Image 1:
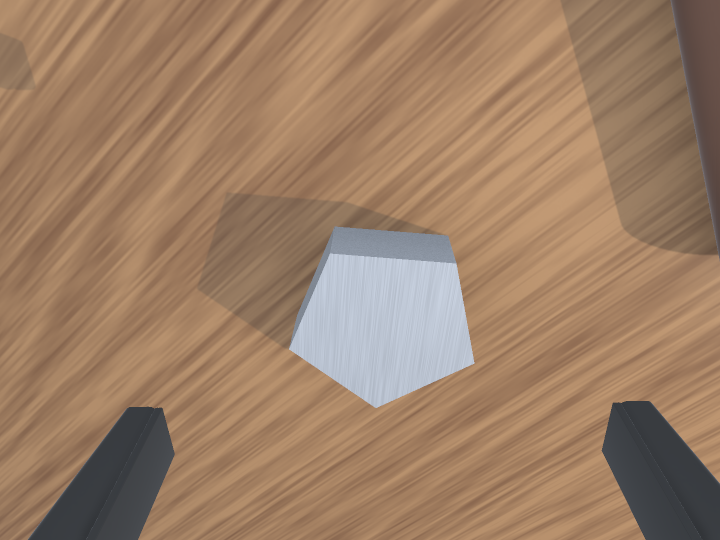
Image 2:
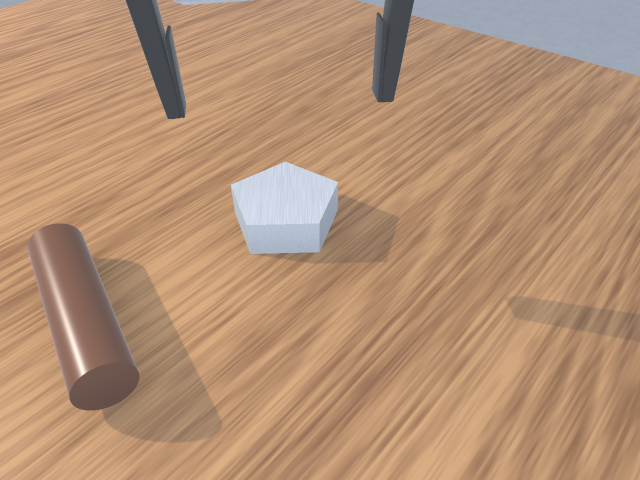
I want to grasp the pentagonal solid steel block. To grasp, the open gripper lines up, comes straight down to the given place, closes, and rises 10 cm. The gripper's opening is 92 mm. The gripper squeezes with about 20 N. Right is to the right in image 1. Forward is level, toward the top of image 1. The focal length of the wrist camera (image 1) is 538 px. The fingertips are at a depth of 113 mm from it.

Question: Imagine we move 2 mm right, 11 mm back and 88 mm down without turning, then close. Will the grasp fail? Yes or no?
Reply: No
